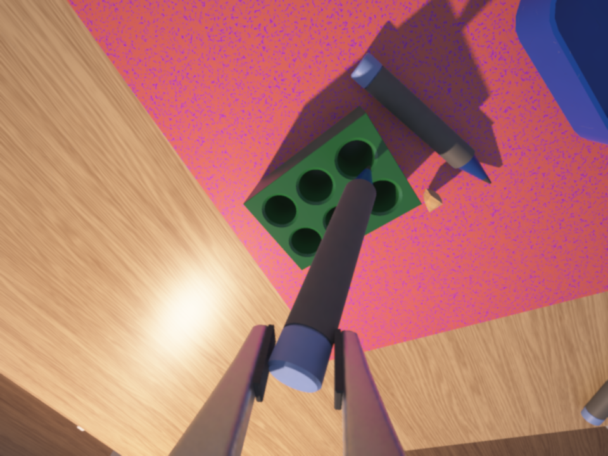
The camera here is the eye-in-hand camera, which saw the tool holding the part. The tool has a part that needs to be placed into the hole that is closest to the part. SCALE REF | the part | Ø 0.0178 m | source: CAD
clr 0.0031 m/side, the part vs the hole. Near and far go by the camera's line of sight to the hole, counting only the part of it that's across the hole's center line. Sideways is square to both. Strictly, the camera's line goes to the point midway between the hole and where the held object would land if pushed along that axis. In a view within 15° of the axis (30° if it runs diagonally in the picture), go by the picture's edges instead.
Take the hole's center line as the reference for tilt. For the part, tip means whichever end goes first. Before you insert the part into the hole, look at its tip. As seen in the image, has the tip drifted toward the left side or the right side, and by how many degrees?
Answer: The right side, 18 degrees
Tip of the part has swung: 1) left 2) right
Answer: 2
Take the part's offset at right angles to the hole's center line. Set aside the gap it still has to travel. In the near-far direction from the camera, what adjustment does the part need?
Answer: Move it nearer the camera.
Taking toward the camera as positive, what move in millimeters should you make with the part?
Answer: 6.9 mm
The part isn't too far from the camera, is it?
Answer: Yes, it is.
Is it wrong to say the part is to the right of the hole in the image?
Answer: No
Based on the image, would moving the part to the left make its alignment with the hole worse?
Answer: No
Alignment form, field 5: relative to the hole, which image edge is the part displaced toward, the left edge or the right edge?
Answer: Right edge
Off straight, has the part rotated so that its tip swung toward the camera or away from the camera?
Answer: Toward the camera
